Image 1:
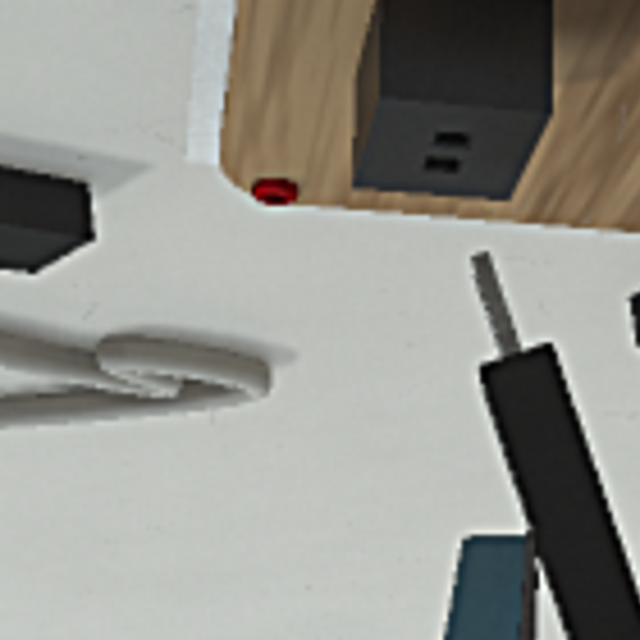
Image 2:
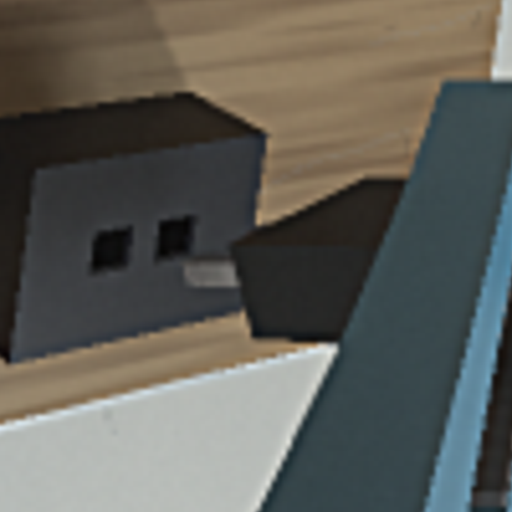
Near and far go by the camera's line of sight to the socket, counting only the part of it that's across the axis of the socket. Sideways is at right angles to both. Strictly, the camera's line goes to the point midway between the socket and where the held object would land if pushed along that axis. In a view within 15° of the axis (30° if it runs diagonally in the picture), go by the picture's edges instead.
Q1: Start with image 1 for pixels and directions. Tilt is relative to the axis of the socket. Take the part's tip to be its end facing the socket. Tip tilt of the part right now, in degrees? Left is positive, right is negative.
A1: +19°
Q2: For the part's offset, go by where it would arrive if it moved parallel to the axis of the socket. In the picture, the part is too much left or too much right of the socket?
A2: Too much right
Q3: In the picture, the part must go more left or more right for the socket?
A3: More left
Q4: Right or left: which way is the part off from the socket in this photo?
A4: It's off to the right.
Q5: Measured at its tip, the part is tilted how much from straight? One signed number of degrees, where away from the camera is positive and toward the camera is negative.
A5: -3°
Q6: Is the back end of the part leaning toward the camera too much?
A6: No
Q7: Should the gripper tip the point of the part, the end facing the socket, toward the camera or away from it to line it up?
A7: Away from it
